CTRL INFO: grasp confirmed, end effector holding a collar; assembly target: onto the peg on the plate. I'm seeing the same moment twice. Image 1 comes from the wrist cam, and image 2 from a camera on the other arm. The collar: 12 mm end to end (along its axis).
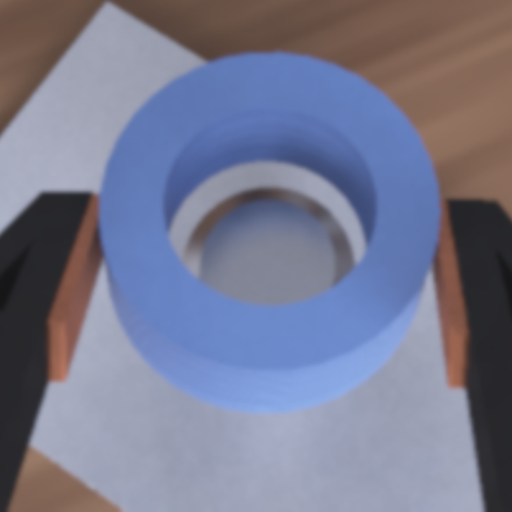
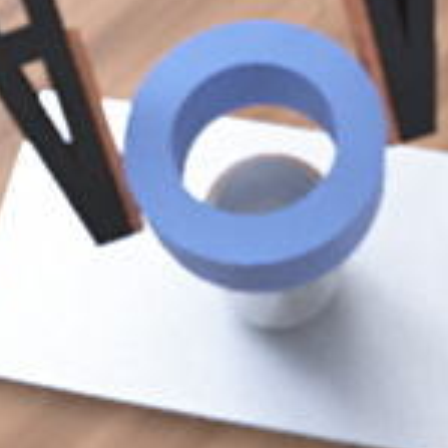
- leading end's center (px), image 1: [266, 253]
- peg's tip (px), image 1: [267, 265]
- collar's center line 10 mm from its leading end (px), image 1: [270, 209]
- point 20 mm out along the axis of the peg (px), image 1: [263, 198]
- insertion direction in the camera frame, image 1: [-0.02, 0.49, 0.87]
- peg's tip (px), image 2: [267, 203]
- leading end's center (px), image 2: [262, 175]
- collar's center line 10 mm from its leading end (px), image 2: [254, 142]
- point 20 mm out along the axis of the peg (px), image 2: [255, 122]
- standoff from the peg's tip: 6.3 mm
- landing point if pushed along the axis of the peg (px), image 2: [265, 199]
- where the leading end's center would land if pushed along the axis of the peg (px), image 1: [267, 272]
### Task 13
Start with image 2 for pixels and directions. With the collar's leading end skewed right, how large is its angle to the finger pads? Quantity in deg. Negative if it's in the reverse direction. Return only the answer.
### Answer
2.8
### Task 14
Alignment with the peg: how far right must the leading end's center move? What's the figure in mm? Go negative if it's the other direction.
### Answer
0.2
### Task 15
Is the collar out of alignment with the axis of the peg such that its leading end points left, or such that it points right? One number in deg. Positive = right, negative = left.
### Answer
1.6
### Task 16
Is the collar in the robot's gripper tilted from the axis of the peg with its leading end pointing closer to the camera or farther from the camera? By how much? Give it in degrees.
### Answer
farther, 6.0°
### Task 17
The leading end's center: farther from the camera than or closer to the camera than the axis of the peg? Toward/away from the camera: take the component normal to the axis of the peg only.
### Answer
farther
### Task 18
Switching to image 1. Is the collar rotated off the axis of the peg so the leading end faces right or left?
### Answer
left
